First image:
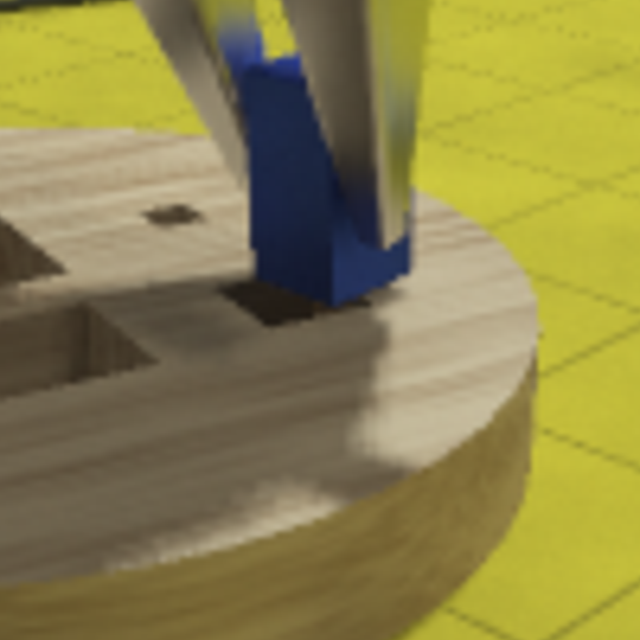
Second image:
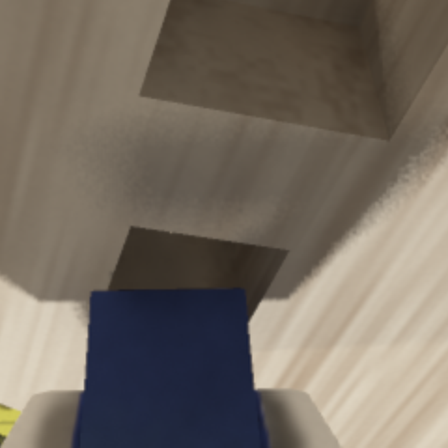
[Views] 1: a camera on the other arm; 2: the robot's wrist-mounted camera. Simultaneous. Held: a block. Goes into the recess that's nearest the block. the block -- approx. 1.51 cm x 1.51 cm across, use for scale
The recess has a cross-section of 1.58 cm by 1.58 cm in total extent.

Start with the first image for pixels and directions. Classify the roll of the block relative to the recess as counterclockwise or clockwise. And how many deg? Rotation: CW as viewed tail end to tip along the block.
15° counterclockwise
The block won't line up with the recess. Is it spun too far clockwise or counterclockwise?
It's spun 15° too far counterclockwise.
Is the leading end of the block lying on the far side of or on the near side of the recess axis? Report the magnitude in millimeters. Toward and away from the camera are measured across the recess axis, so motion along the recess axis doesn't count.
2.2 mm to the far side
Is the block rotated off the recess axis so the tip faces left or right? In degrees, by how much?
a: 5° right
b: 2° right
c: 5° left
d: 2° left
b
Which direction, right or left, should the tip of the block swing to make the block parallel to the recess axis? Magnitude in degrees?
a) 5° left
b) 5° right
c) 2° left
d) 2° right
c
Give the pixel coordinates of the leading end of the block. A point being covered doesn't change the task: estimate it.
(332, 277)
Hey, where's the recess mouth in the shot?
(292, 296)
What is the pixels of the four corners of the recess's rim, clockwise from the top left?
(211, 287), (314, 266), (374, 304), (268, 328)
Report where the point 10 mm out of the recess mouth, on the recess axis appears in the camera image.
(292, 225)
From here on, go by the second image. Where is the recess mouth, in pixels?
(189, 285)
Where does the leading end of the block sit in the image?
(168, 330)
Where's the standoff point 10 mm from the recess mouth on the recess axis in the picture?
(192, 380)
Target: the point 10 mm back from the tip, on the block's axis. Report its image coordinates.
(169, 426)
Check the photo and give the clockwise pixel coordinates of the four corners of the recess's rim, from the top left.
(130, 225), (290, 250), (241, 336), (97, 317)
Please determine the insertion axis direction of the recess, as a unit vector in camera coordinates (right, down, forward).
[-0.01, -0.62, 0.78]
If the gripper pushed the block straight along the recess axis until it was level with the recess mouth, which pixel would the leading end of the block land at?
(168, 314)
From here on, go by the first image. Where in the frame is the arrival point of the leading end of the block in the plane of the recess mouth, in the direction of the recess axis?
(332, 290)
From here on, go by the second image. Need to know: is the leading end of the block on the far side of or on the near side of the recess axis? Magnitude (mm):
5.3 mm to the far side
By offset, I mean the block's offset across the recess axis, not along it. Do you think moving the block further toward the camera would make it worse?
No
